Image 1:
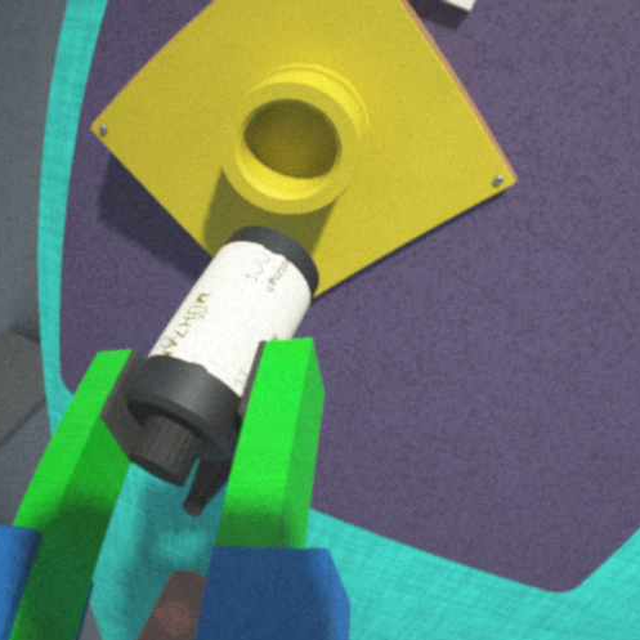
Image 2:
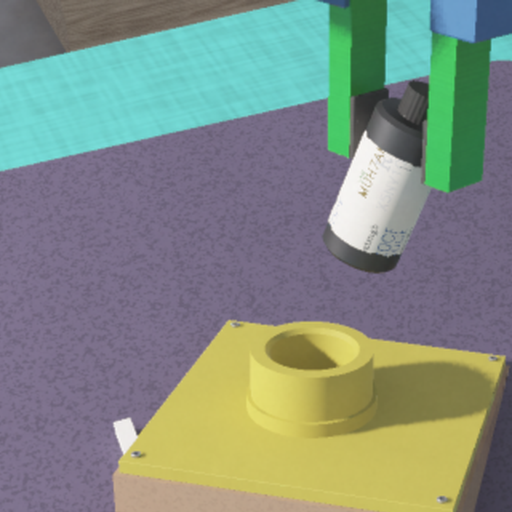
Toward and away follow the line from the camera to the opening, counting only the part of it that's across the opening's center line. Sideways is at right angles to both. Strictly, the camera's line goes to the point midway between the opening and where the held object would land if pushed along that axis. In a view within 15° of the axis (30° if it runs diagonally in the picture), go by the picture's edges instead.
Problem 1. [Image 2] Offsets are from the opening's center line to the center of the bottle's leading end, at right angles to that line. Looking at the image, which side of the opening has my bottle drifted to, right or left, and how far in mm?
Right, 19.7 mm

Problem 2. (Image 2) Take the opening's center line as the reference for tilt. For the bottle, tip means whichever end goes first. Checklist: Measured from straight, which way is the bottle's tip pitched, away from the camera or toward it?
The tip is pitched 4.6° away from the camera.

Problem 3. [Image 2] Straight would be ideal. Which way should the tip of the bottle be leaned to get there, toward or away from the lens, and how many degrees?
Toward the lens, 4.6°

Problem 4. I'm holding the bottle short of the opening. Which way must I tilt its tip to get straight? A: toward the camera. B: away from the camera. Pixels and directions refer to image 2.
A

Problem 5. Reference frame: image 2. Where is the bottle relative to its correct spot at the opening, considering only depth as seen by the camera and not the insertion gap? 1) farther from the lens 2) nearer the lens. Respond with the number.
1

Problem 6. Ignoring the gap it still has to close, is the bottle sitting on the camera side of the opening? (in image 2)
No

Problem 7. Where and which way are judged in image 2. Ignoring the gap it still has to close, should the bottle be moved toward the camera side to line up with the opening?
Yes

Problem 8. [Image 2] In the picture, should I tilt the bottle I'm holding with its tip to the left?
No

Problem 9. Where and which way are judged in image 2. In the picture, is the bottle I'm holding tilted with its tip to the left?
Yes
